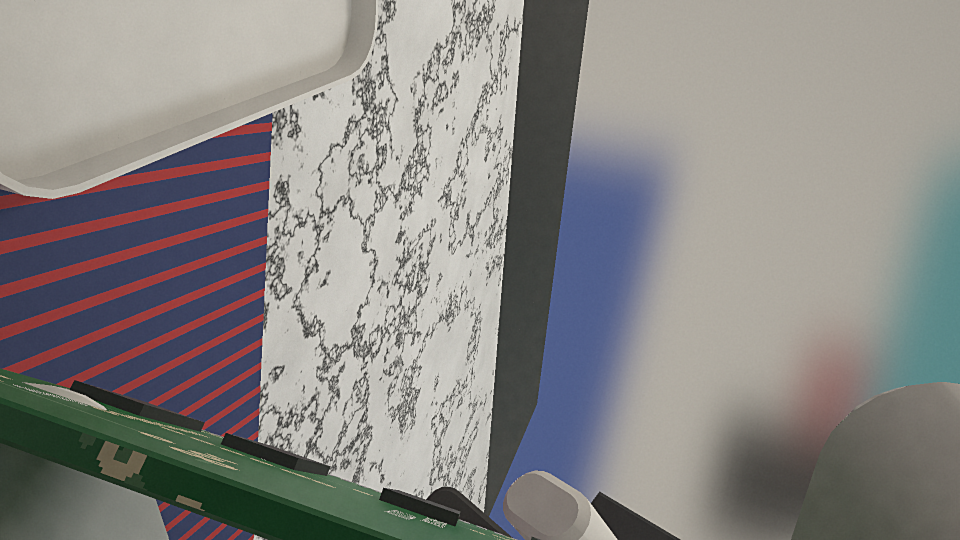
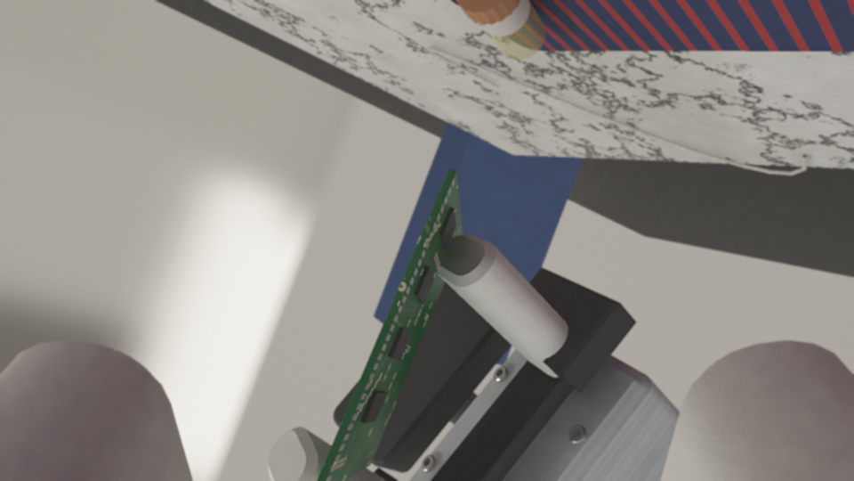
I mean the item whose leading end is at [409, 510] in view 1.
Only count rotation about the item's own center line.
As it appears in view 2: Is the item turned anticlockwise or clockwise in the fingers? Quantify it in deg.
Anticlockwise, 18.1 degrees

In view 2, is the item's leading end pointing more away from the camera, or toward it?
Toward

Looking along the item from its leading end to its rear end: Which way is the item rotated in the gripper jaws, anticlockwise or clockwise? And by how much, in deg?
Anticlockwise, 18.1 degrees
